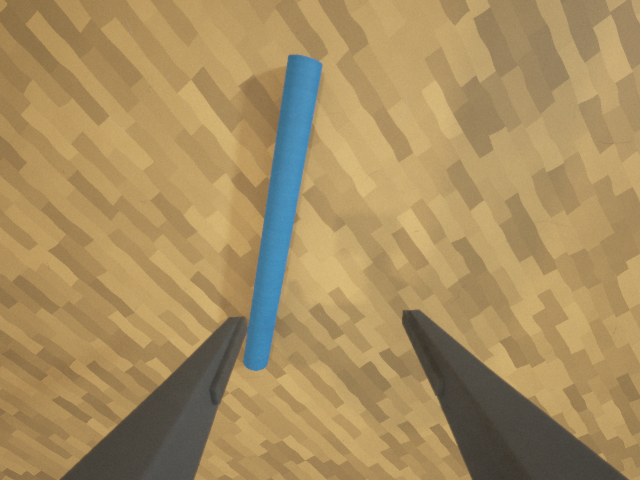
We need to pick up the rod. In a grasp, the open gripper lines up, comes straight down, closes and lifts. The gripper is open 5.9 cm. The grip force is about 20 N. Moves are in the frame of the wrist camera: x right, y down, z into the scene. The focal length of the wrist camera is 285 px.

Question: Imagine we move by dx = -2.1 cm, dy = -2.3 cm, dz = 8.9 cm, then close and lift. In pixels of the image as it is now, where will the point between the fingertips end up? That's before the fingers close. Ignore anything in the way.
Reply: (292, 250)

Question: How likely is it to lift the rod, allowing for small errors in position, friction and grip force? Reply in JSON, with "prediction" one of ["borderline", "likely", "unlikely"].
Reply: {"prediction": "likely"}

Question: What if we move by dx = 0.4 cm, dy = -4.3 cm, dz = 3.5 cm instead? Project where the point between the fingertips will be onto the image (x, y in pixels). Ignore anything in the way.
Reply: (331, 213)

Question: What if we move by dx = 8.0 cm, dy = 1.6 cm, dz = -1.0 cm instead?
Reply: (553, 374)

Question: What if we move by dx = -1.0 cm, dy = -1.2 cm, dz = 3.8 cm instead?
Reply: (303, 274)

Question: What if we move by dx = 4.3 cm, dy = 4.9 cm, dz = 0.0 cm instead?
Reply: (438, 449)

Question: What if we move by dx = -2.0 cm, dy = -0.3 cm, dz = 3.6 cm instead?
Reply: (284, 293)

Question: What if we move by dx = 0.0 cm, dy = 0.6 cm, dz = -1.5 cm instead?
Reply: (325, 351)

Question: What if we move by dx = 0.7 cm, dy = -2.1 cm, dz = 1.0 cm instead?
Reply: (341, 262)

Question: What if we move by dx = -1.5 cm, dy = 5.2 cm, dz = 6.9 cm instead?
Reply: (299, 371)
